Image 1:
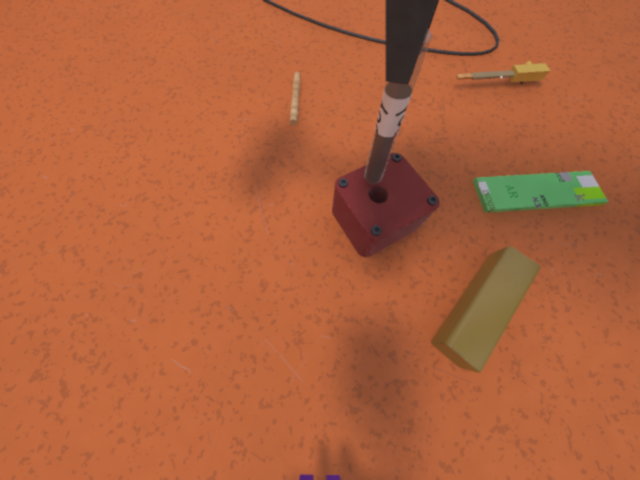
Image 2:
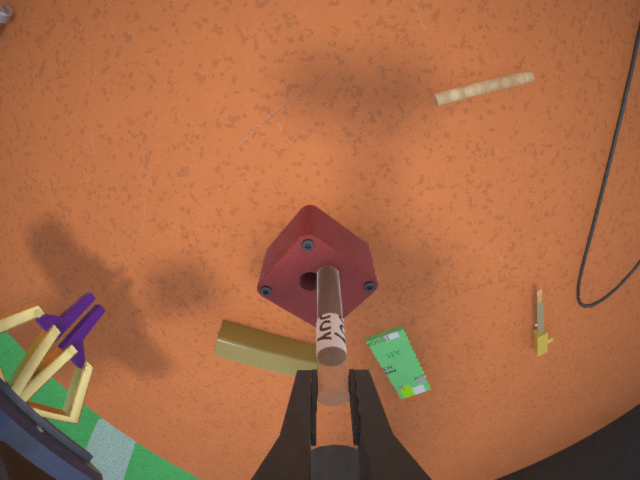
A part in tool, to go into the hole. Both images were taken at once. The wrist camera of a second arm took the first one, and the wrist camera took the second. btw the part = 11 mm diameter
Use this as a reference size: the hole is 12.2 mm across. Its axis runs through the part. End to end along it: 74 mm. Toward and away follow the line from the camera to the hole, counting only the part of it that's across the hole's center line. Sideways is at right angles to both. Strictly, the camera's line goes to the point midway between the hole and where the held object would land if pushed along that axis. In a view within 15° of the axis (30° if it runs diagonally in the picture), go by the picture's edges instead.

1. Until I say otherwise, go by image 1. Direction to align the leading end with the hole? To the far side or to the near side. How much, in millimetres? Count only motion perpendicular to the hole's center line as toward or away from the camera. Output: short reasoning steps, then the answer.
Image 1: leading end at (372, 177), hole at (378, 194)
Image 2: leading end at (327, 273), hole at (310, 281)
Let g be the gap along the axis, d the offset away from image 1's camera, and s the offset to the right in image 1
s ≈ -7.0 mm
In image 1 it looks 8.1 mm out along the axis: 0.57 g + 0.82 d + 0.03 s = 8.1
In image 2 it looks 8.5 mm across the axis (right is positive): 1.0 d + 0.03 s = 8.5
Solving: g = 2.0 mm, d = 8.7 mm
Answer: near side, 8.7 mm
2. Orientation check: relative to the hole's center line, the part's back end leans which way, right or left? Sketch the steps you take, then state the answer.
Leading end at (372, 177)
50 mm back along its center line: (394, 103)
If it were straight, that would be at (399, 104)
The difference has a component of 4.8 px left
At about 2.4 px/mm, that's 4.8 / 2.4 = 2.0 mm
Its back end leans asin(2.0 / 50) = 2° that way, so its leading end points right
Answer: left
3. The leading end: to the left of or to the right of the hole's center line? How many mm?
left, 7.0 mm
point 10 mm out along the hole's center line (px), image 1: (382, 185)
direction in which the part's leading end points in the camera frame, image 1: [0.03, 0.38, 0.92]
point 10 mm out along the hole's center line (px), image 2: (310, 293)
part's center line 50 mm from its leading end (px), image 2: (331, 345)
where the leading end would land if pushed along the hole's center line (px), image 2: (327, 270)
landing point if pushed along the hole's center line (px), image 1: (372, 179)
